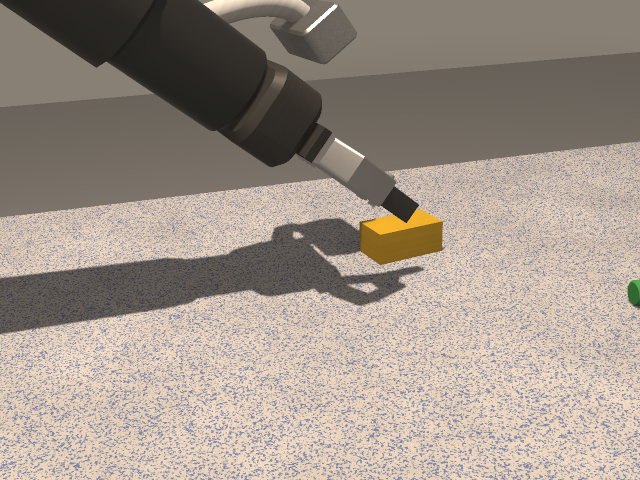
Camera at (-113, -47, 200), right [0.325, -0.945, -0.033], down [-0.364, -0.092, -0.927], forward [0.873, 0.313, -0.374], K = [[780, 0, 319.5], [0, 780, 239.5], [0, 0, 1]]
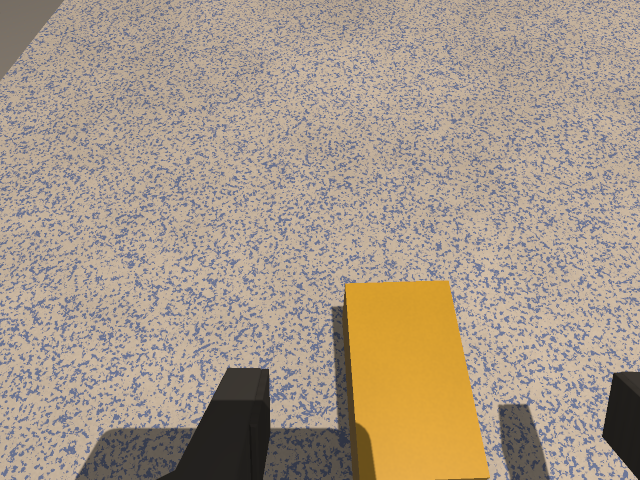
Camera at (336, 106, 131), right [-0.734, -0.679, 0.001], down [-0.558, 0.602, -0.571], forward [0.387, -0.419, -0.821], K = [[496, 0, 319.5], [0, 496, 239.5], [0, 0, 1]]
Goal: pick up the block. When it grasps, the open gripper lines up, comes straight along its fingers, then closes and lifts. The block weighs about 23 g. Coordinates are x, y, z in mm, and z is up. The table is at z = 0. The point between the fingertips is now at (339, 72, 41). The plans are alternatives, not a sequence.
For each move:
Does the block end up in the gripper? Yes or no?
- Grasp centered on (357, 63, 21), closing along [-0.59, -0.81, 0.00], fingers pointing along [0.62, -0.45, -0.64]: Yes
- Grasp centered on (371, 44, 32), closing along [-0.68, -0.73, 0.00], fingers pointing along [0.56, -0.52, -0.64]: No
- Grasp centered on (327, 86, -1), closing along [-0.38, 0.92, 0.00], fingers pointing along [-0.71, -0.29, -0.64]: No
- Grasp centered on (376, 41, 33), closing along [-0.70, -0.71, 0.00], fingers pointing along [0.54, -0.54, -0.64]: No
